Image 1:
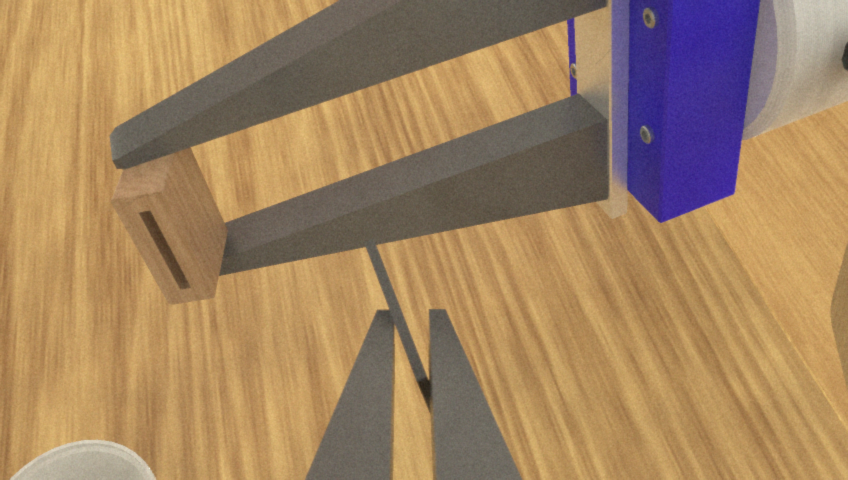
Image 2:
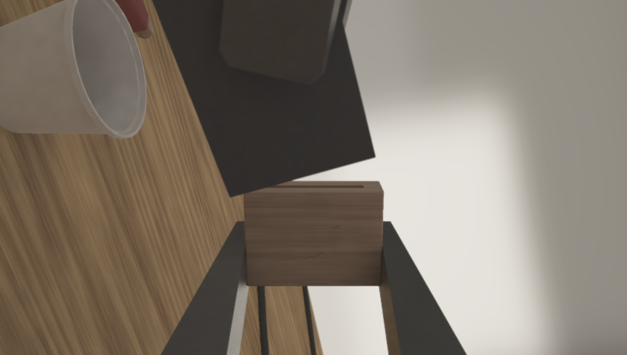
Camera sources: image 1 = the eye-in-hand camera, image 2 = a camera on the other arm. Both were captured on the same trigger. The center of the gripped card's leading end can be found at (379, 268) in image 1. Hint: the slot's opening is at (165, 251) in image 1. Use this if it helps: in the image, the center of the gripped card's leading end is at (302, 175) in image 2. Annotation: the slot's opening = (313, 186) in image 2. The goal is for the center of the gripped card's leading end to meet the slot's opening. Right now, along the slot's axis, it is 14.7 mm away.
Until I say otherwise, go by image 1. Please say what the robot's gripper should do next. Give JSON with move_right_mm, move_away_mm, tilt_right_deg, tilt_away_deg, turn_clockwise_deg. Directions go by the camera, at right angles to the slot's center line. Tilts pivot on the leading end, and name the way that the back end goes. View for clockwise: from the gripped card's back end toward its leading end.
{"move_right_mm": -46.2, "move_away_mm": 16.9, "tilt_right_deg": -19, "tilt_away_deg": -9, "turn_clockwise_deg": 2}
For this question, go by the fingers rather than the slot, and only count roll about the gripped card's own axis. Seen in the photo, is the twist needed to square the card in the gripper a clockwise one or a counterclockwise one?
It's a clockwise twist.
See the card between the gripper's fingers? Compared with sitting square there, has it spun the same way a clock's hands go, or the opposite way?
It has spun the opposite way to a clock's hands, by 9°.
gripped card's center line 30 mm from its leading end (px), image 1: (427, 393)
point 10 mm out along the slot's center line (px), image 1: (157, 283)
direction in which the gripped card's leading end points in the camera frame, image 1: [-0.34, -0.78, 0.53]
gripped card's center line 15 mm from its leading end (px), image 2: (274, 88)
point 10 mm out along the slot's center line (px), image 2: (313, 146)
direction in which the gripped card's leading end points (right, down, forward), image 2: [0.26, 0.85, 0.46]
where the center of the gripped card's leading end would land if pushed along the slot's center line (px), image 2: (302, 261)
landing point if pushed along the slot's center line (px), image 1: (379, 223)
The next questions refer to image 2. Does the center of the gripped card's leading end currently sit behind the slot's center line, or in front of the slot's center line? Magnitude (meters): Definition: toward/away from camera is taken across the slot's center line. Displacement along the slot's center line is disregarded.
in front, 0.0492 m
